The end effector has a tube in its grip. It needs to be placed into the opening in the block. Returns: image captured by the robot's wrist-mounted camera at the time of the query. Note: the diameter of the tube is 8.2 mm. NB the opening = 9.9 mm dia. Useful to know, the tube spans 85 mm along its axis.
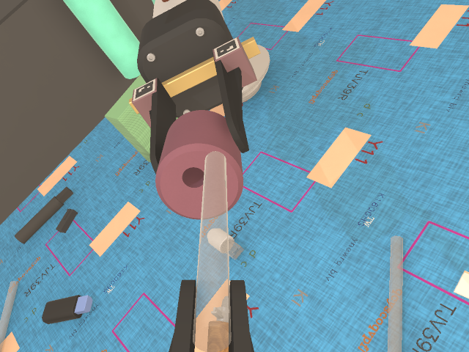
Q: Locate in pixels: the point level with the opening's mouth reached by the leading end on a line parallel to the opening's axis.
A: (215, 149)

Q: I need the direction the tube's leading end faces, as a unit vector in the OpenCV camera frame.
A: [-0.03, -0.48, 0.87]

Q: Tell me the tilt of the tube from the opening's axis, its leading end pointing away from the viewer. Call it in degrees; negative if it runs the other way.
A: 0

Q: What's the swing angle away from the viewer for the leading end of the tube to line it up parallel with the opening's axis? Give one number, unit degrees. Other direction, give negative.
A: 0

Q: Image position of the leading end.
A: (215, 159)

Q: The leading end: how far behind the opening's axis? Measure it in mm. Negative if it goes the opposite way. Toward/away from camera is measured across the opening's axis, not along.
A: -14

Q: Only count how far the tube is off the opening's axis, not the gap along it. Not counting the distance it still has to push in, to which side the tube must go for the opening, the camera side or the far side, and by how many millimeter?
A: To the far side, 14 mm.

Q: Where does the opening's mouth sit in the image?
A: (193, 177)

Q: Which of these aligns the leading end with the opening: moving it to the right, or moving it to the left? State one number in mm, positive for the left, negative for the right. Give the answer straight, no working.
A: 8

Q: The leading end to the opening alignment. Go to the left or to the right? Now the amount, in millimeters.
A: 8 mm left

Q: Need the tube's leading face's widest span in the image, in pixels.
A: 19

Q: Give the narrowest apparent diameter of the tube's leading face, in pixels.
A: 17

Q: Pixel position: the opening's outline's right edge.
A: (205, 178)

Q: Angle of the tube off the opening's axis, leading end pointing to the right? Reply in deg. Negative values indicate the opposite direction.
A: 0

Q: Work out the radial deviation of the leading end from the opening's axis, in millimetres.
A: 16
